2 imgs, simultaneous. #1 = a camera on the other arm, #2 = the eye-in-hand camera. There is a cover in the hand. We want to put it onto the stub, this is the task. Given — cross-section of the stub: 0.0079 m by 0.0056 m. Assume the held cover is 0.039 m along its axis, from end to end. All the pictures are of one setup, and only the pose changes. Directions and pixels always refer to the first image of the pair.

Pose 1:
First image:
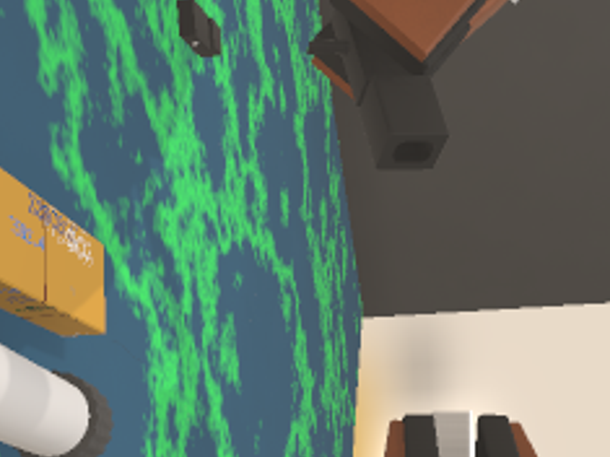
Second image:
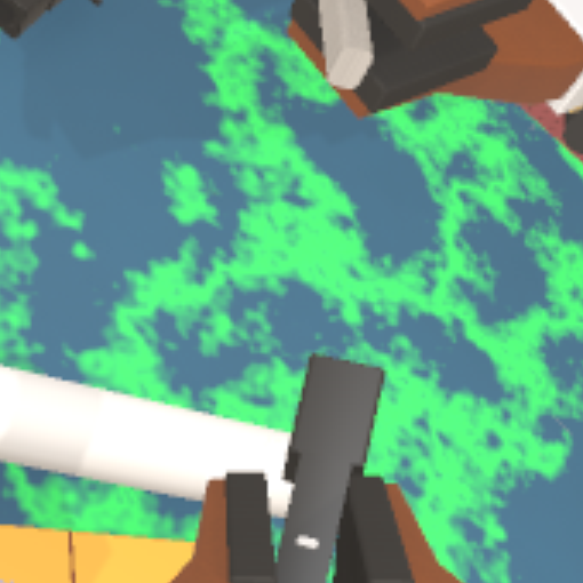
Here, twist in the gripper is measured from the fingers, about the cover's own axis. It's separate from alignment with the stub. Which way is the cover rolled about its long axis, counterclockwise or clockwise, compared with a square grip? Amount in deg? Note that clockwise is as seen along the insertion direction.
Counterclockwise, 1.1 deg
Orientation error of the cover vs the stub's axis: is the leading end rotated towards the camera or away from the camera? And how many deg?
Towards, 11.1 deg

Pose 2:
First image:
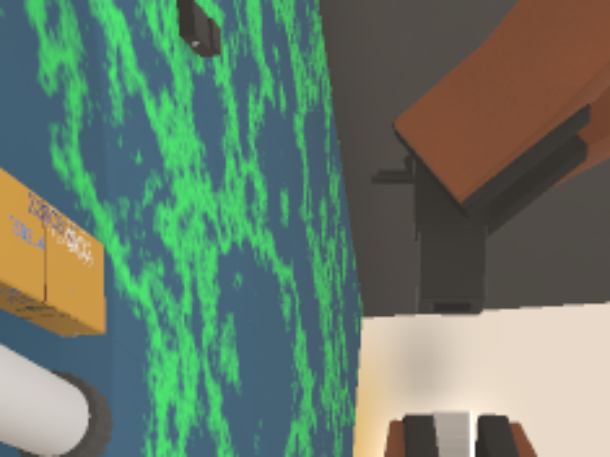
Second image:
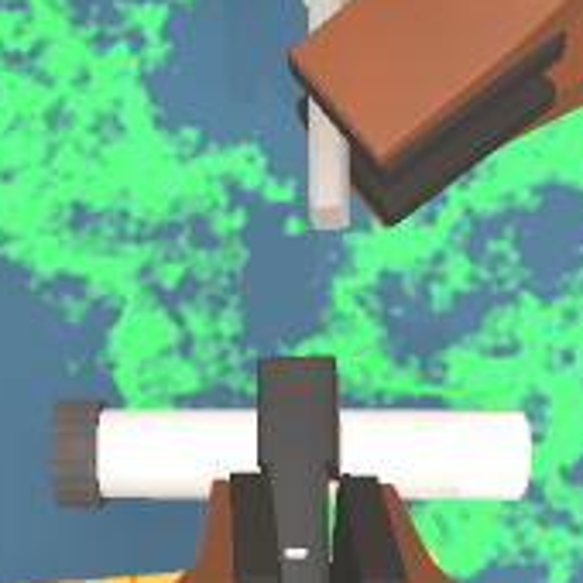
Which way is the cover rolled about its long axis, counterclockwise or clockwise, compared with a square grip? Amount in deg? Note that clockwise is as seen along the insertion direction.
Counterclockwise, 9.9 deg
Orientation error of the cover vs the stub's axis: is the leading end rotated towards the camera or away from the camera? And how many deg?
0.0 deg

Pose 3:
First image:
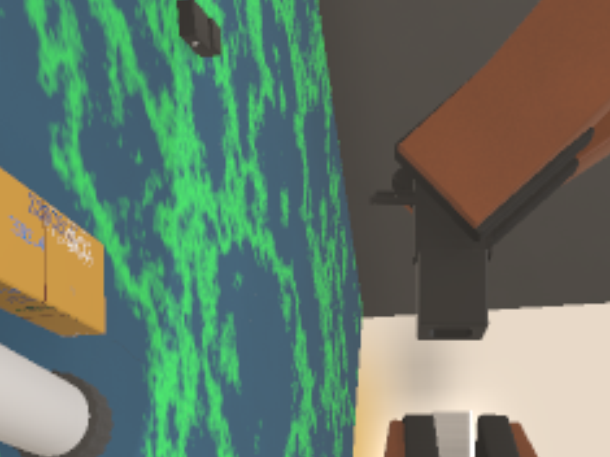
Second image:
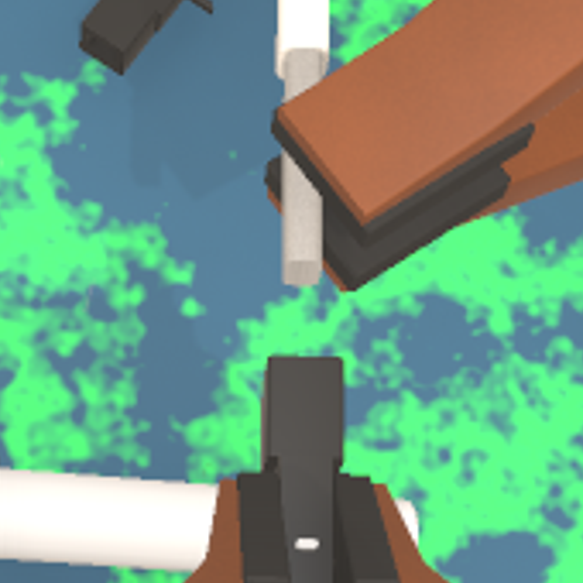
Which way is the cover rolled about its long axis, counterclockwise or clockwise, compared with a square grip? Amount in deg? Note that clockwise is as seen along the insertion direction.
0.0 deg
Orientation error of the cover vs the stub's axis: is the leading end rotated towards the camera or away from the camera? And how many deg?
0.0 deg

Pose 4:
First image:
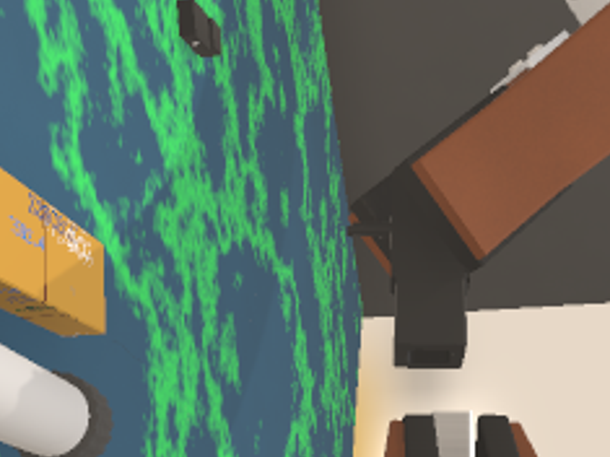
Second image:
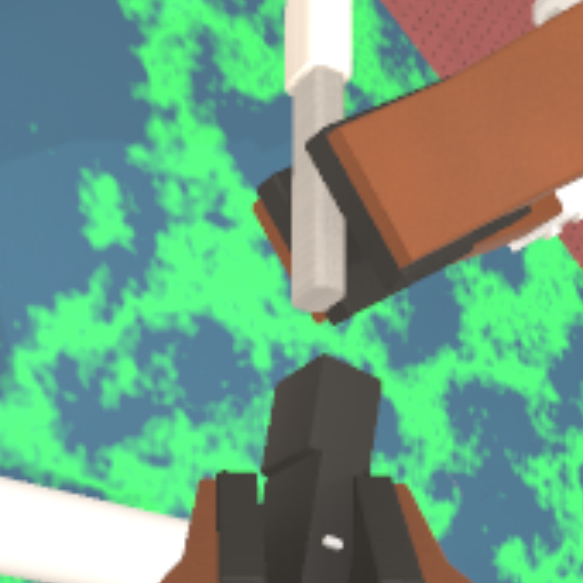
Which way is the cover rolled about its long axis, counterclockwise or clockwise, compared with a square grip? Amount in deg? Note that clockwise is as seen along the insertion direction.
Clockwise, 27.7 deg
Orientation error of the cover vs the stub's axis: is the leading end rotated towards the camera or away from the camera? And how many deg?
Towards, 10.3 deg
